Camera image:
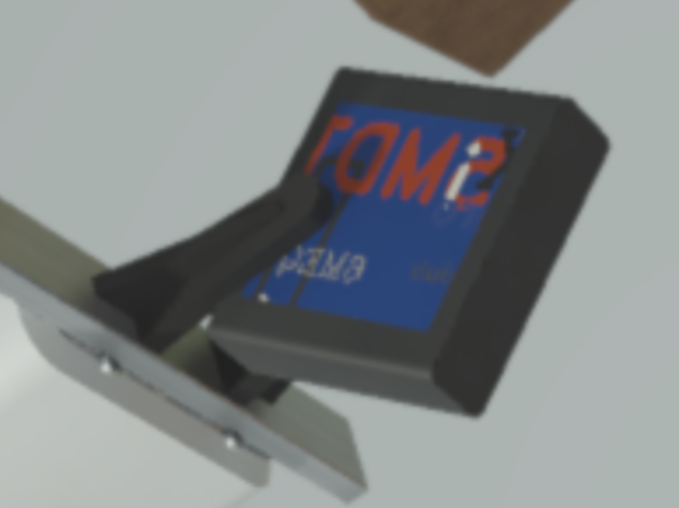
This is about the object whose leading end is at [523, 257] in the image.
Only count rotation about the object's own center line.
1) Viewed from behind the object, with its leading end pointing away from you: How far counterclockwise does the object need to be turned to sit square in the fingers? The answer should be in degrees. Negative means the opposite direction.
-5

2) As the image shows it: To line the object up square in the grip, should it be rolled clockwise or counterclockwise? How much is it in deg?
5 degrees counterclockwise

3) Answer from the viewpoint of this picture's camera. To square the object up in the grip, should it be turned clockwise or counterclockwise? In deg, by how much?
5 degrees counterclockwise

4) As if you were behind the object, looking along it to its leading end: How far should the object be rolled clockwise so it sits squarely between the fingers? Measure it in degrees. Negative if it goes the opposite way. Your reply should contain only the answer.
5
